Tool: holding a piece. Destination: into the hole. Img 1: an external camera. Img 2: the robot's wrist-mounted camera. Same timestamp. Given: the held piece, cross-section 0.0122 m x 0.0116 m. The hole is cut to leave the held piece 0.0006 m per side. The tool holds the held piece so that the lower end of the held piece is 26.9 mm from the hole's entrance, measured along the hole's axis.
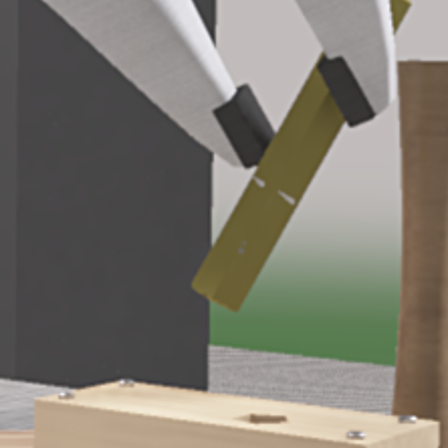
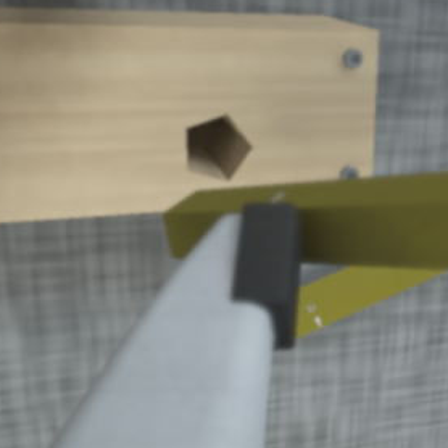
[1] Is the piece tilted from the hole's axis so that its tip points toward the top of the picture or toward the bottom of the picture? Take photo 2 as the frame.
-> down
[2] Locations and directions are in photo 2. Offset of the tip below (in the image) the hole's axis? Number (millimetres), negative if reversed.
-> 6.4
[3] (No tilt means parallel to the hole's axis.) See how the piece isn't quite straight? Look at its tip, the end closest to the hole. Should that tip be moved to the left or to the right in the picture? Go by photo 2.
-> Right
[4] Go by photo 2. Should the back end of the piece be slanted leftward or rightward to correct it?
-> It should be slanted leftward.
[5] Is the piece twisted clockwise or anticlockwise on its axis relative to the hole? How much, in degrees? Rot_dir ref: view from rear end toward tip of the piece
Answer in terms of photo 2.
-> anticlockwise, 6 degrees
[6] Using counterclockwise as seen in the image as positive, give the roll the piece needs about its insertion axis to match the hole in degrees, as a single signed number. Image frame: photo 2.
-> -6
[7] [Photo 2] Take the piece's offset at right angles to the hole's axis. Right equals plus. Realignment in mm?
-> 9.6 mm
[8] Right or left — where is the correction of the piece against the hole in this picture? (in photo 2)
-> Right
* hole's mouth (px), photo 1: x=262, y=419
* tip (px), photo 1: x=214, y=300
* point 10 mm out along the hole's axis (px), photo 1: x=263, y=375
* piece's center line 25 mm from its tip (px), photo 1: x=269, y=202
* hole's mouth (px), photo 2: x=216, y=148
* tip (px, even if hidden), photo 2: x=192, y=228
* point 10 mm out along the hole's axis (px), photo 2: x=226, y=160
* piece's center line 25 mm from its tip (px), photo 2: x=283, y=227
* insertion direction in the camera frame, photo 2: [-0.39, -0.34, 0.86]
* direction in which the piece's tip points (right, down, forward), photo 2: [-0.71, -0.01, 0.70]
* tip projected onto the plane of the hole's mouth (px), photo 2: x=170, y=185
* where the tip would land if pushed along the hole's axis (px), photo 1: x=211, y=418
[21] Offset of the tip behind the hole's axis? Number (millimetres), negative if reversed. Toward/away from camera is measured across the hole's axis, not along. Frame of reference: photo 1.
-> -1.0
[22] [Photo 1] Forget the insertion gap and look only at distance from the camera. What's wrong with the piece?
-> Too close to the camera.
